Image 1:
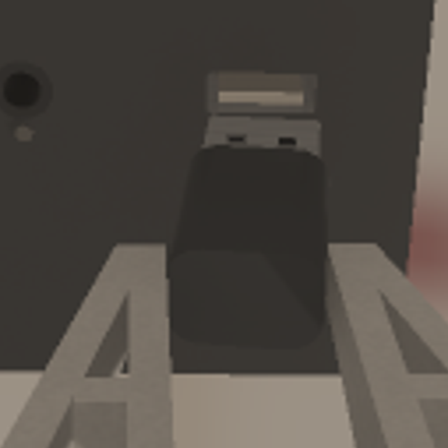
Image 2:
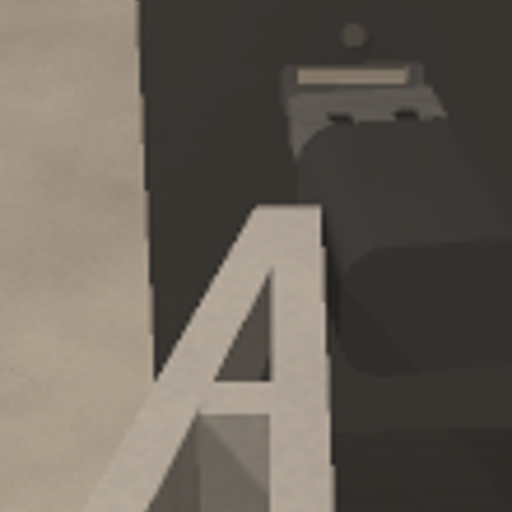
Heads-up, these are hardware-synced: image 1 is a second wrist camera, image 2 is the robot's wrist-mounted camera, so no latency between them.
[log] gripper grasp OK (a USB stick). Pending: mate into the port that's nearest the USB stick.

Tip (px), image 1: x=263, y=135
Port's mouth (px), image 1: x=261, y=93
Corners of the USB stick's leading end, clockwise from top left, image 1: x=209, y=114, x=320, y=119, x=318, y=157, x=208, y=151
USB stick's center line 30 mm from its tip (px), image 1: x=246, y=285
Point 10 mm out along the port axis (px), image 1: x=265, y=130
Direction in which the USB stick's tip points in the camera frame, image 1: [0.10, -0.50, 0.86]
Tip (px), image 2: x=360, y=113
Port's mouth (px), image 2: x=353, y=89
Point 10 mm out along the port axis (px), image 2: x=361, y=140
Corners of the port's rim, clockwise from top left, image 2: x=282, y=65, x=424, y=62, x=422, y=113, x=282, y=116
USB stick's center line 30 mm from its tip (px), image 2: x=435, y=290
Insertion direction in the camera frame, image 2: [-0.07, -0.46, 0.88]
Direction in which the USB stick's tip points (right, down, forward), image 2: [-0.16, -0.43, 0.89]
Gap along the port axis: 0.81 cm
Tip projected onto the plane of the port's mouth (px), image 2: x=353, y=74
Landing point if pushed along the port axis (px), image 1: x=260, y=105

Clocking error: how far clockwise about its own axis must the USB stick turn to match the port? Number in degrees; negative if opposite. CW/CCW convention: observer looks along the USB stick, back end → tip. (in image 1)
0

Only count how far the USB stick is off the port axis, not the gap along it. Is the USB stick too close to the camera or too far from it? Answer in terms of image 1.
Too far

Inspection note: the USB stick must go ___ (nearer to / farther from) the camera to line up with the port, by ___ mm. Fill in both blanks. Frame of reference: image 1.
Nearer to, 1.5 mm

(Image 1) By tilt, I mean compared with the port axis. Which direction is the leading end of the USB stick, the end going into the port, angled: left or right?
right

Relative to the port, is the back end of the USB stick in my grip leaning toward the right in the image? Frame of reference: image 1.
No
